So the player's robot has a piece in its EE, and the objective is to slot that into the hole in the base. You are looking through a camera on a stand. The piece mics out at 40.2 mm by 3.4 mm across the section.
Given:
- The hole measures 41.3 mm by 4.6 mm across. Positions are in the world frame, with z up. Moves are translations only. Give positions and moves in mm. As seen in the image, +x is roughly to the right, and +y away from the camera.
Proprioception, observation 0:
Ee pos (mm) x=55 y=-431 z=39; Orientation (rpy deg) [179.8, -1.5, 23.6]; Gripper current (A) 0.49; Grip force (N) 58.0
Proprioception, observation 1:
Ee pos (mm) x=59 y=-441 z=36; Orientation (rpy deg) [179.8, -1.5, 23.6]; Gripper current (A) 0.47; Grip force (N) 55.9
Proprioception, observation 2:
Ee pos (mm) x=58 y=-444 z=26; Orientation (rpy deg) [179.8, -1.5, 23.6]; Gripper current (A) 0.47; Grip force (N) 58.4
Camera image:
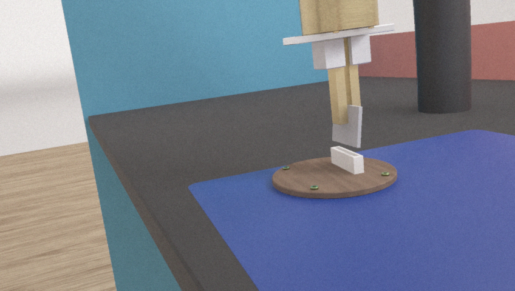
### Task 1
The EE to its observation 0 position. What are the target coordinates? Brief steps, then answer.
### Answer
Now at x=58 y=-444 z=26
Move by x=-3 y=13 z=13
x: 58 - 3 = 55
y: -444 + 13 = -431
z: 26 + 13 = 39
Answer: x=55 y=-431 z=39
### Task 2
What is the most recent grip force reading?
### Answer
58.4 N
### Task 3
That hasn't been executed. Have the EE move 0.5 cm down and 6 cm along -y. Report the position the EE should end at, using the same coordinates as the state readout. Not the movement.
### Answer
x=58 y=-504 z=21
